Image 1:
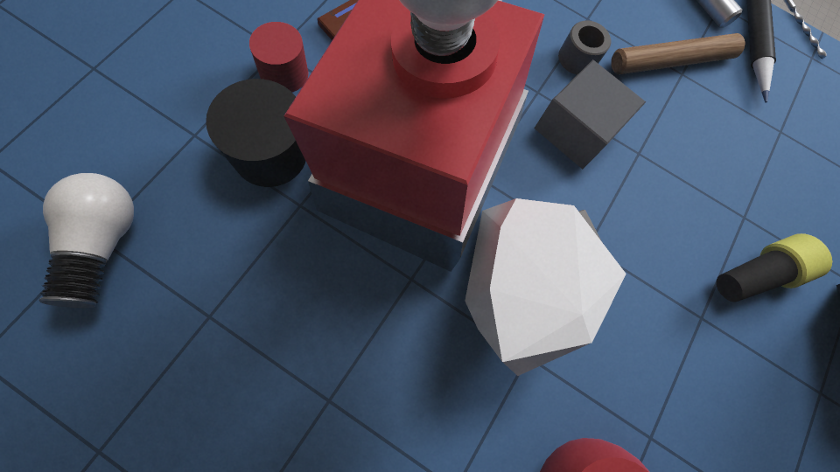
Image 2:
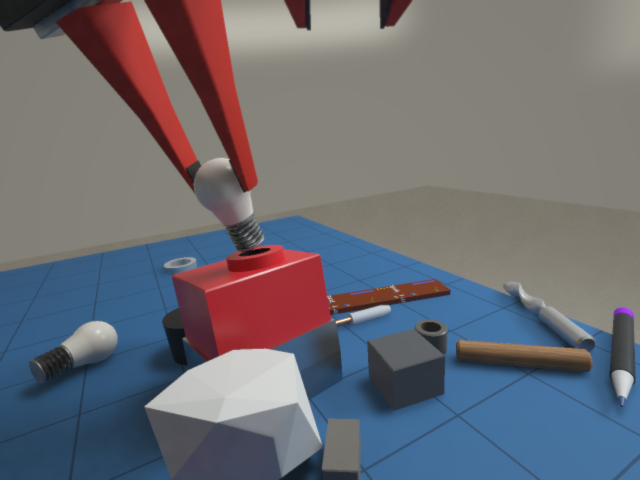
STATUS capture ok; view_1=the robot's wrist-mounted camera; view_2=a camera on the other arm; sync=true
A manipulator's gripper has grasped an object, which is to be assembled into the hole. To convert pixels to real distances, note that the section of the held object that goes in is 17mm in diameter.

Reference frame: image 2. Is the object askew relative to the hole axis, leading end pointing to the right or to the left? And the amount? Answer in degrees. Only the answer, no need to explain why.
13° right
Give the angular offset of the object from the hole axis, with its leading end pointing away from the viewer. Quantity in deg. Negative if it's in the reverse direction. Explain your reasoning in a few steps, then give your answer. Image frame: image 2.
If it were straight, the object would be seen about 81° from end-on
It's seen about 65° from end-on
Its rear end leans 81 - 65 = 16° toward the viewer, so its leading end points away from the viewer
Final answer: 16
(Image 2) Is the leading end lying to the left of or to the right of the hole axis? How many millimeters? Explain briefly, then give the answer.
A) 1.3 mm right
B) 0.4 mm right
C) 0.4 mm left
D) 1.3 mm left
Leading end at x=250, y=243, hole at x=254, y=252
Gap along the axis ≈ 5.1 mm
Pushed straight in, it lands at x=252, y=252
Its miss has a component of 2.5 px to the left
Scale that way ≈ 1.87 px/mm
Offset = 2.5 / 1.87 = 1.3 mm
Final answer: D
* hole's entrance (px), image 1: x=445, y=38
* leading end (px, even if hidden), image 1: x=441, y=27
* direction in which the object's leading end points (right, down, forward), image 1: [0.00, 0.00, 1.00]
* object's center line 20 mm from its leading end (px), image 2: x=235, y=211
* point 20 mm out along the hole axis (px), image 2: x=247, y=216
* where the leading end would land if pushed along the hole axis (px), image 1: x=441, y=40
